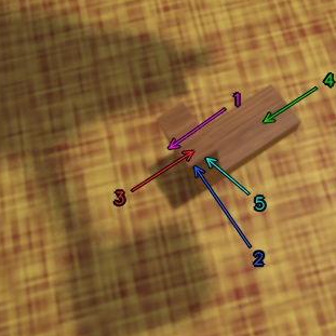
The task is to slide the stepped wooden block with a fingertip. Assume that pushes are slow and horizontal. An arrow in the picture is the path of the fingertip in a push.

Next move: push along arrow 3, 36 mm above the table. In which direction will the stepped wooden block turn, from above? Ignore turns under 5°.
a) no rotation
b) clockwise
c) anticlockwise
a
